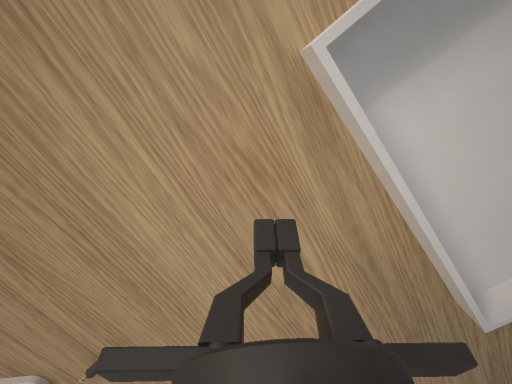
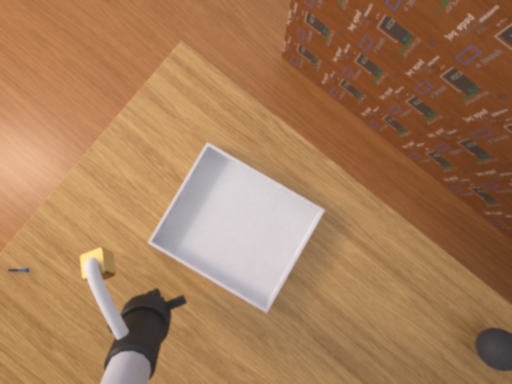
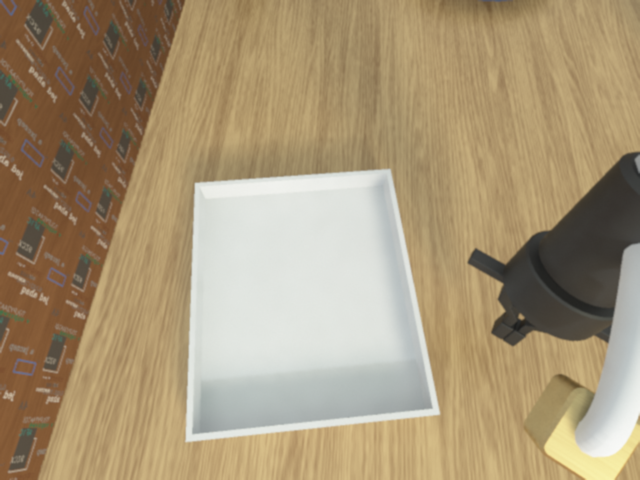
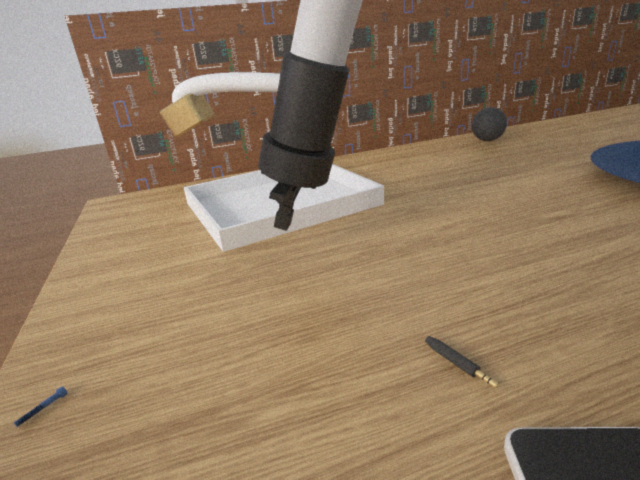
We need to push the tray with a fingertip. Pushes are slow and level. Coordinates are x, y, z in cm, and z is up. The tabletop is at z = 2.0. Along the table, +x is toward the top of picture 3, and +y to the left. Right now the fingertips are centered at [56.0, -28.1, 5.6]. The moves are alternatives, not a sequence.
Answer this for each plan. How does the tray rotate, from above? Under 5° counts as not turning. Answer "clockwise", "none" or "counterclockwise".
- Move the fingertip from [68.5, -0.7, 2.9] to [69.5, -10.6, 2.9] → clockwise
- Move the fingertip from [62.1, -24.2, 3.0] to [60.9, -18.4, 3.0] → none
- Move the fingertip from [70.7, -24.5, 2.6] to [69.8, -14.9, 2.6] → counterclockwise
